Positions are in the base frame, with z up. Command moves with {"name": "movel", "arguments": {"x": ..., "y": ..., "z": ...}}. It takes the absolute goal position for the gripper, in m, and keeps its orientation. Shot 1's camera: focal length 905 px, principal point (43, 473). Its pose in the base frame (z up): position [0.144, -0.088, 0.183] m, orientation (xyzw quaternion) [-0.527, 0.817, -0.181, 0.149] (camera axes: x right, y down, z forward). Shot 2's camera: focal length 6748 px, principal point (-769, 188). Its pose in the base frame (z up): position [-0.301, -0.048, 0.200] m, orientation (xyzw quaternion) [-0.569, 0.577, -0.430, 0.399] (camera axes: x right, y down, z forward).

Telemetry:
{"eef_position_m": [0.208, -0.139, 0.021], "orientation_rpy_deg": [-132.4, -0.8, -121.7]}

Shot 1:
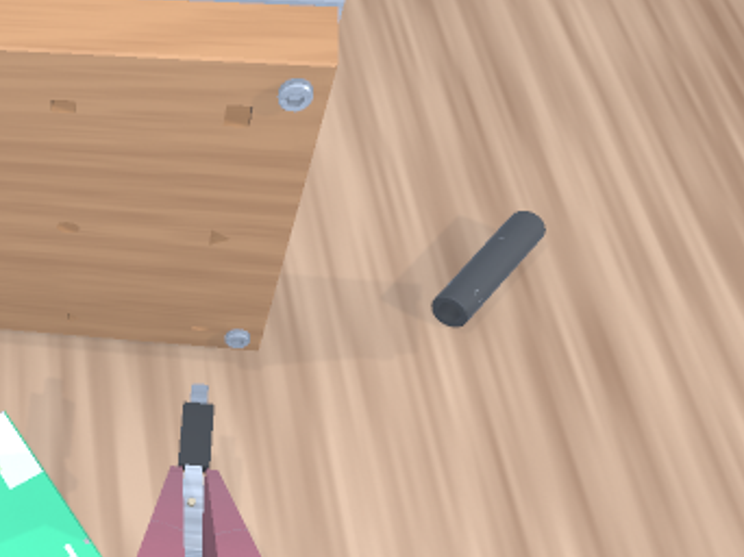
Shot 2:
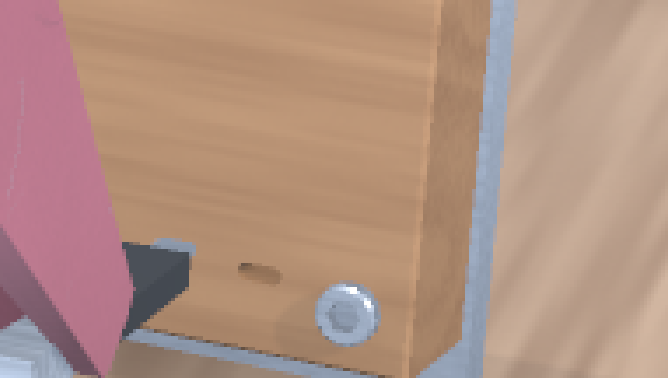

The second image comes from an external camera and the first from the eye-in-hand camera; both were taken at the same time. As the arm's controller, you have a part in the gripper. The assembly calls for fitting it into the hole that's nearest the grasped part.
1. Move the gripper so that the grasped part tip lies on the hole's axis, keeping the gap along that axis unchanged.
{"name": "movel", "arguments": {"x": 0.208, "y": -0.139, "z": 0.013}}

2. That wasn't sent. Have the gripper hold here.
{"name": "movel", "arguments": {"x": 0.208, "y": -0.139, "z": 0.021}}
